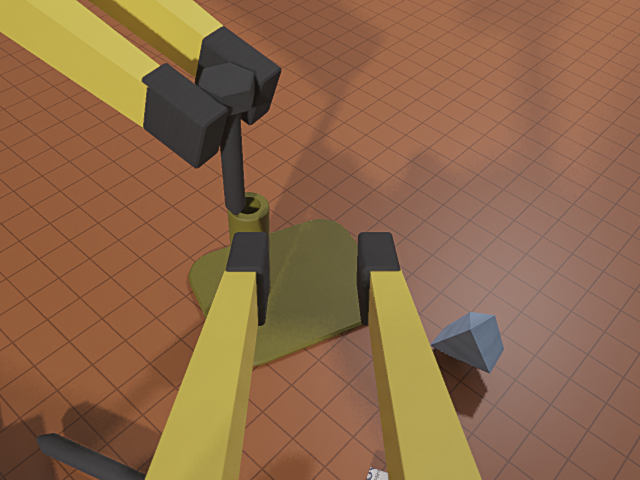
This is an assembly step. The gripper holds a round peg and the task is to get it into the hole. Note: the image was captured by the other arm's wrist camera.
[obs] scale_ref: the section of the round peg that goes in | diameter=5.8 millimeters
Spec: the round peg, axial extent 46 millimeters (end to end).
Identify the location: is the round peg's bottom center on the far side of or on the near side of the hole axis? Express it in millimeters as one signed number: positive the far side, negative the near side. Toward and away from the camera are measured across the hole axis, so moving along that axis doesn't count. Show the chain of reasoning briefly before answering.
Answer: Bottom at (236, 212), hole at (248, 205)
Gap along the axis ≈ 0.2 mm
Pushed straight in, it lands at (236, 213)
Its miss has a component of 7.2 px to the near side
Scale that way ≈ 2.41 px/mm
Offset = 7.2 / 2.41 = 3.0 mm
Final answer: -3.0
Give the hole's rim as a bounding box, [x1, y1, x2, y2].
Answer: [235, 196, 260, 214]
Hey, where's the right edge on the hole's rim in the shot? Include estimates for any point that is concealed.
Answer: (260, 204)
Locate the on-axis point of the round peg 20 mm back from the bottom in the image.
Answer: (232, 159)
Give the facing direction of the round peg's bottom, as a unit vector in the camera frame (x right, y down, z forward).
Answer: [-0.04, 0.68, 0.73]
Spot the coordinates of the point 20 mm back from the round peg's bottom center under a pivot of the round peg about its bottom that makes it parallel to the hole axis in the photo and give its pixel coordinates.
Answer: (232, 159)
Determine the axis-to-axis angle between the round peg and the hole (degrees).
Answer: 0
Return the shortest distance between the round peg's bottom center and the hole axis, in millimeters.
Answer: 4.7
